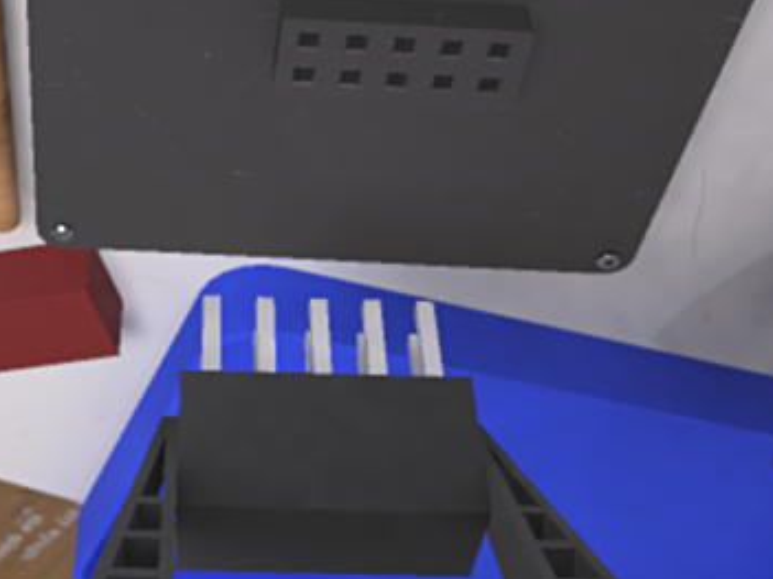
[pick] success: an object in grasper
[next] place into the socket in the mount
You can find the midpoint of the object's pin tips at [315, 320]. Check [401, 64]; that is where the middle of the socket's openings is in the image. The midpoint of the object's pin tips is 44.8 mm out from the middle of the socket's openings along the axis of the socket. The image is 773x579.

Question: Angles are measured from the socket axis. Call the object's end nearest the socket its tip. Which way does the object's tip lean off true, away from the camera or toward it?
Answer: Away

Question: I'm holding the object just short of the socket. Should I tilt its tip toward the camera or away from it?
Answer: Toward the camera.

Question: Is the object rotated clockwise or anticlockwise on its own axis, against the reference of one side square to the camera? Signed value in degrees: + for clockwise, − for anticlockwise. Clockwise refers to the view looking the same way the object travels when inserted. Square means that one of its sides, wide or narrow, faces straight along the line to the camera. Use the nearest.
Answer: 7

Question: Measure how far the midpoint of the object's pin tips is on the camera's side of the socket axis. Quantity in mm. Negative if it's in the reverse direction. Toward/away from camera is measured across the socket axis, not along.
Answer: -9

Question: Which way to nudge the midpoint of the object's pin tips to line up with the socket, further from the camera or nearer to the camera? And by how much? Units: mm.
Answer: nearer, 9 mm

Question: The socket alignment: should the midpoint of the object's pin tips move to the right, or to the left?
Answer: right

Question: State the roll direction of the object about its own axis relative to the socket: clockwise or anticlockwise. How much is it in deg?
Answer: anticlockwise, 2°

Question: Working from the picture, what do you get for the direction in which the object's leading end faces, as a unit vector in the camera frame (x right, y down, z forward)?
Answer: [0.01, -0.70, 0.71]

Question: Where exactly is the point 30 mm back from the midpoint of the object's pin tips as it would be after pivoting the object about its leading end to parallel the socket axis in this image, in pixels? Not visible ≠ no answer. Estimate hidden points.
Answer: [324, 497]

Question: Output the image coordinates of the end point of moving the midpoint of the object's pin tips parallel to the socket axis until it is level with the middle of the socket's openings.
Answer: [304, 112]
